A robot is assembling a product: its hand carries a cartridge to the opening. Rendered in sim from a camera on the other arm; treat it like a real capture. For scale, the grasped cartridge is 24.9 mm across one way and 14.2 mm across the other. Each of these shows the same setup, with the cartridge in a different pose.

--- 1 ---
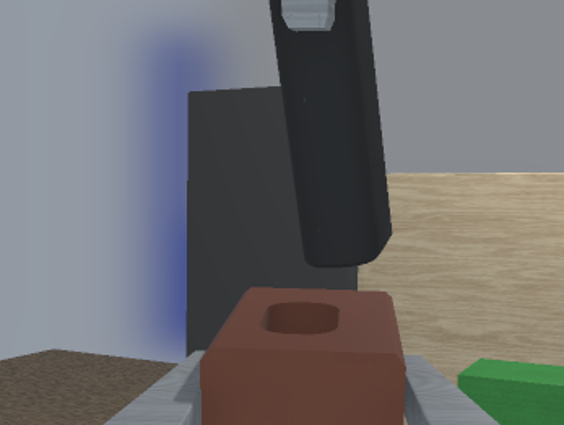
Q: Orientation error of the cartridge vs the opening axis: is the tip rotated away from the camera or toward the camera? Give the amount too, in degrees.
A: 5.0 deg away

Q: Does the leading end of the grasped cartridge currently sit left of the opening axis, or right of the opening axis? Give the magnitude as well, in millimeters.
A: 9.7 mm right

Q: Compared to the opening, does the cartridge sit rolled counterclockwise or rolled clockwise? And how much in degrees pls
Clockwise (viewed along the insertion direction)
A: 11.8 deg clockwise

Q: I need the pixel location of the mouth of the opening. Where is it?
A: [301, 316]

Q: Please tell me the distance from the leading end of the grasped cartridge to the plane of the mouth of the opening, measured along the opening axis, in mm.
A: 17.3

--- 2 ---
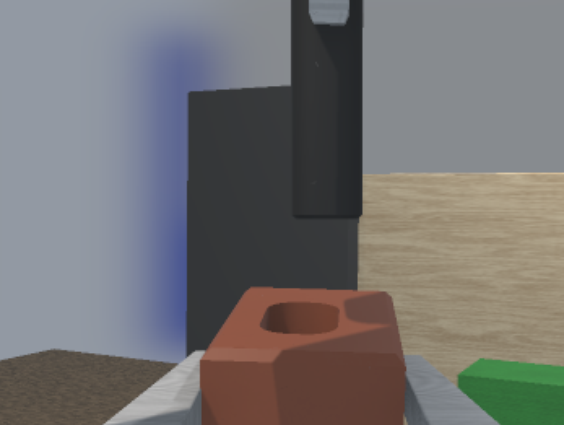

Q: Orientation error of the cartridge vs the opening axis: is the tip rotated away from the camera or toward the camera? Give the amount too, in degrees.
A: 6.5 deg toward

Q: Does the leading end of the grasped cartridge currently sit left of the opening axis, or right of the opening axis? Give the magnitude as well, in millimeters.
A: 5.3 mm right

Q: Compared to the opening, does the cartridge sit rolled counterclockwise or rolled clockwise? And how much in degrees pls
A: 0.0 deg

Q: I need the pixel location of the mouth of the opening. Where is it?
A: [301, 316]

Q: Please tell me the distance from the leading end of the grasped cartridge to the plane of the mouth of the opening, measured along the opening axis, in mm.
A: 21.3

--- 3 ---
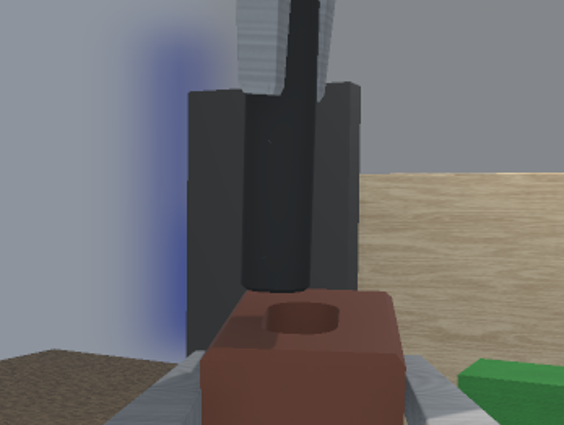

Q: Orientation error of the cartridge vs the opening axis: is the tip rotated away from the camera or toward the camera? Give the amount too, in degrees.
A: 2.0 deg toward

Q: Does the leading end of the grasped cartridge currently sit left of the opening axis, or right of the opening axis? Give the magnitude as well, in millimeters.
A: 5.3 mm left

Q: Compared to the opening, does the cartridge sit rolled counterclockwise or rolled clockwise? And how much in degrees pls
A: 3.9 deg counterclockwise

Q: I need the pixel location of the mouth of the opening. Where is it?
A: [301, 316]

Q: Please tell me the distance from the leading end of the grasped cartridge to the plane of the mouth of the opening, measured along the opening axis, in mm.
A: 7.4

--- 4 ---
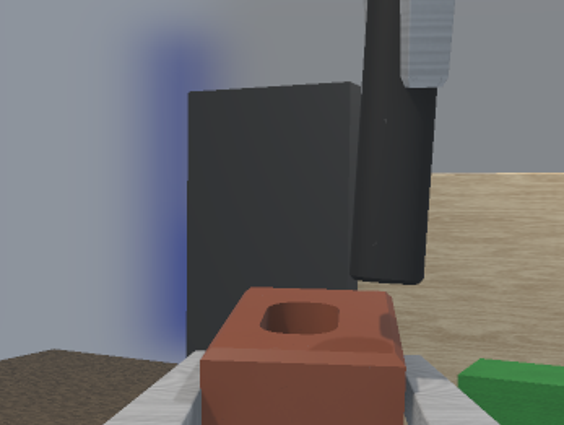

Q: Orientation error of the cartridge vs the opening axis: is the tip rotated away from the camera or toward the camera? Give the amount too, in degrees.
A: 7.3 deg toward

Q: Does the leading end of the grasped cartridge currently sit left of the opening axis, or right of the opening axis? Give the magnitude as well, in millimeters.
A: 17.5 mm right

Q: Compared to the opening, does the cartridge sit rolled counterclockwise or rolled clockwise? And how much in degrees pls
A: 5.0 deg clockwise

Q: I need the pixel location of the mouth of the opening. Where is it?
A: [301, 316]

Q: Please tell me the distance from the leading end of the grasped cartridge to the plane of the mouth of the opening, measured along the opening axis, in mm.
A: 10.8

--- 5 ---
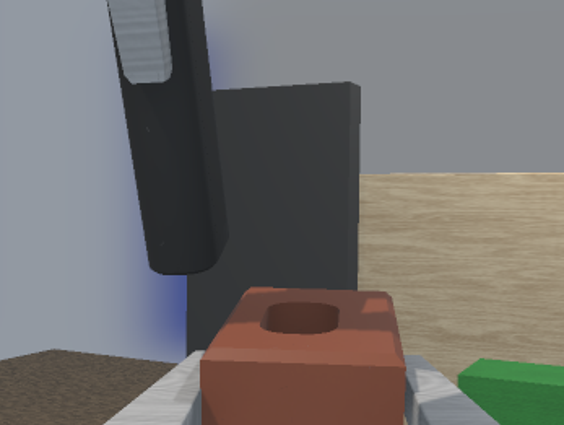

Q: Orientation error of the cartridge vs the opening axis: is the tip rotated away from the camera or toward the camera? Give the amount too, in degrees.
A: 11.4 deg away

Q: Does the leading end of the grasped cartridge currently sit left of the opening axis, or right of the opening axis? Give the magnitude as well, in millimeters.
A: 23.3 mm left

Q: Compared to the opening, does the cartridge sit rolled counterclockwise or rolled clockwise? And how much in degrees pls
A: 0.6 deg clockwise

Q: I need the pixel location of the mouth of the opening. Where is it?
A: [301, 316]

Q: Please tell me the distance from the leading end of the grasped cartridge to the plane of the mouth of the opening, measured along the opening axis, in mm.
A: 13.1

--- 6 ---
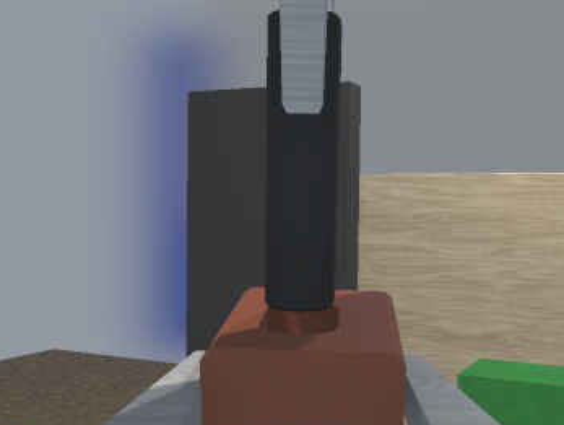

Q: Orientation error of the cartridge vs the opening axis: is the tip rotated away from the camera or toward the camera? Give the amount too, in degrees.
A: 0.0 deg

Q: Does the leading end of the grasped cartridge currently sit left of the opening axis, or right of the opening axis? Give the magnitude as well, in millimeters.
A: 0.0 mm

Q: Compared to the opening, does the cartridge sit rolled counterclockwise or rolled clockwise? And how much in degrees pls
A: 0.0 deg

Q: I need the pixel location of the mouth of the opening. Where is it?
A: [301, 316]

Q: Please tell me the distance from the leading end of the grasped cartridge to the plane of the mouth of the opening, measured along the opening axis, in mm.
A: 4.1

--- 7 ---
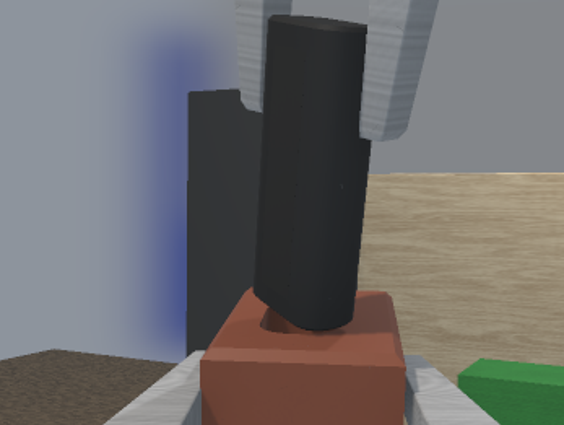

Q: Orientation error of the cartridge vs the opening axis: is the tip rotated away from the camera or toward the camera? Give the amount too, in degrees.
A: 10.5 deg away

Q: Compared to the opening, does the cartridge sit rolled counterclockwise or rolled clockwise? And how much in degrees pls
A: 37.6 deg counterclockwise

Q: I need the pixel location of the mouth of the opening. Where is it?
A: [301, 316]

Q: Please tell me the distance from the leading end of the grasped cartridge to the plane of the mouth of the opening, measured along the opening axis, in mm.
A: 3.0

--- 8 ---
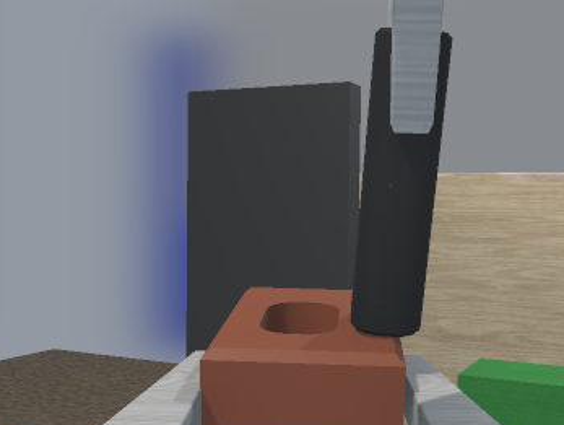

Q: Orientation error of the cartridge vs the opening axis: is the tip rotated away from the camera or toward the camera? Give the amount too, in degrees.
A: 4.2 deg away

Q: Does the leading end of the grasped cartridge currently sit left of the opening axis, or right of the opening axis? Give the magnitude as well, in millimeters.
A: 17.6 mm right

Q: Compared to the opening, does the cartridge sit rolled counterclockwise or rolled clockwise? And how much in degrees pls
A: 0.7 deg clockwise

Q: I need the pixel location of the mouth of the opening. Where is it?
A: [301, 316]

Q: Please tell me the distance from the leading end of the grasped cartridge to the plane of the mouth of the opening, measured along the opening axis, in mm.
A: 1.2
